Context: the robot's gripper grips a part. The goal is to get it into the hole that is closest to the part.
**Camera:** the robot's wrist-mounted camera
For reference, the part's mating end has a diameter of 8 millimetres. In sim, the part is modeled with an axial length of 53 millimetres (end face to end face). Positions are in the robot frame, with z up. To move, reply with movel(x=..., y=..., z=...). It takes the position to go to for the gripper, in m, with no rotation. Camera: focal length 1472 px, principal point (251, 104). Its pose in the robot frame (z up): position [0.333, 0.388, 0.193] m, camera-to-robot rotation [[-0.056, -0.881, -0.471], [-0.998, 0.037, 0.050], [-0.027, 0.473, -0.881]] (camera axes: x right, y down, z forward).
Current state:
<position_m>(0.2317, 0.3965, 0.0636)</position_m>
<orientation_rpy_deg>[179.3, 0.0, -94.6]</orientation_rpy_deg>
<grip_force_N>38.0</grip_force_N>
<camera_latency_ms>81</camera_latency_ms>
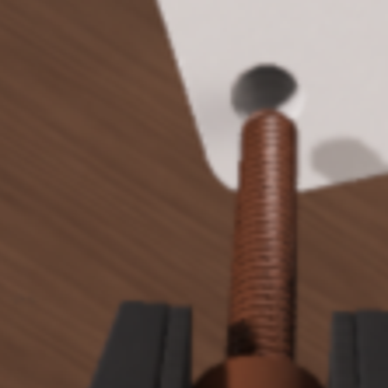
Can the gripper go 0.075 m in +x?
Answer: movel(x=0.3067, y=0.3965, z=0.0636)
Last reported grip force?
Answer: 38.0 N
